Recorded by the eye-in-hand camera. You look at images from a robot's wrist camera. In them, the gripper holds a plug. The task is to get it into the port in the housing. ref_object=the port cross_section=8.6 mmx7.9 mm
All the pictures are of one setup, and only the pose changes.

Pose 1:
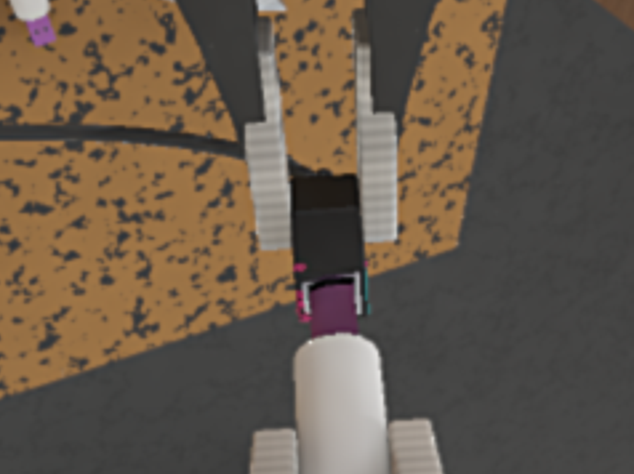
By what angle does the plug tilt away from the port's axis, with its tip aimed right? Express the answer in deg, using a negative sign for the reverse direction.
0.0
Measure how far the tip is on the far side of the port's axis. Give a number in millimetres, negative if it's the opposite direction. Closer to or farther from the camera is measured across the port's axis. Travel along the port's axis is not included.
0.0
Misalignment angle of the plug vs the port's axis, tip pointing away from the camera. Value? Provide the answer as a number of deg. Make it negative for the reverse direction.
0.0
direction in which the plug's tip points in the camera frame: [-0.04, -0.78, 0.62]
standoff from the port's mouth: 1.2 mm

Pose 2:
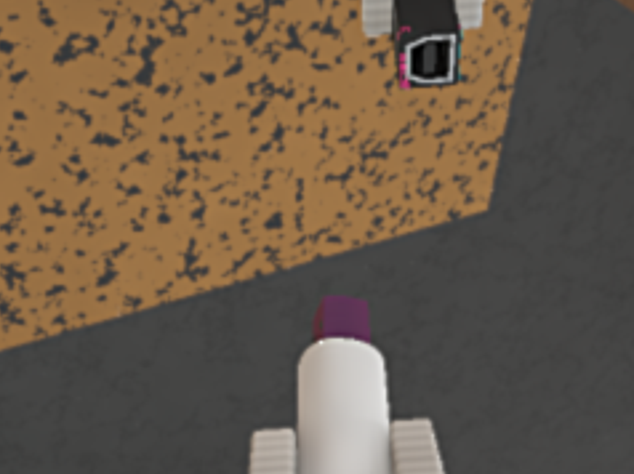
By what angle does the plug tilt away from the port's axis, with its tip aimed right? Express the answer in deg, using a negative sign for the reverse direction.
0.6
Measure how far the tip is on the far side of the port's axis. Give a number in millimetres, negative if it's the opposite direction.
9.9
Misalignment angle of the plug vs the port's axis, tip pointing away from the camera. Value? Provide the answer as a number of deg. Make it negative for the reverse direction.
2.9
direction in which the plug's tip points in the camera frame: [-0.01, -0.72, 0.69]
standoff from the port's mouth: 55.0 mm
